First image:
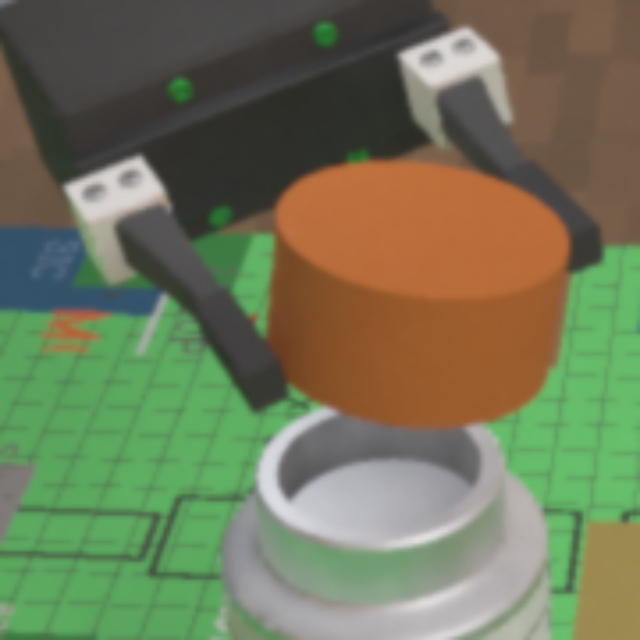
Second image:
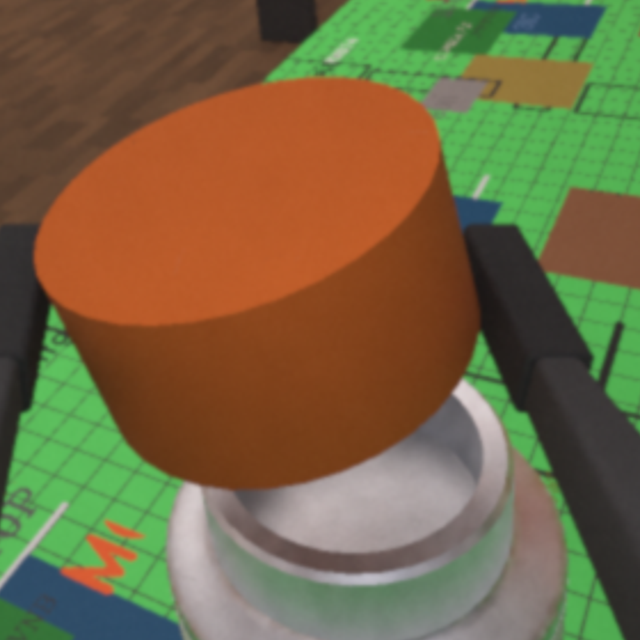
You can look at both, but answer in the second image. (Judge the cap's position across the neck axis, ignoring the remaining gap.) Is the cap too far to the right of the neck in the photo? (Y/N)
N
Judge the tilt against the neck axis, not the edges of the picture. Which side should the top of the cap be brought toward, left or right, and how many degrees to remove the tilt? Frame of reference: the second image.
Right, 10°
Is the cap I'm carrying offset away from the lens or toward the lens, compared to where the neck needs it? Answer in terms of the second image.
It's offset toward the lens.
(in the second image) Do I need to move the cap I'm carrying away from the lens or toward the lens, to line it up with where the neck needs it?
I need to move it away from the lens.
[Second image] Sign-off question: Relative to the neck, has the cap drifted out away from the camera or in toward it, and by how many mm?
In toward the camera, 1.3 mm
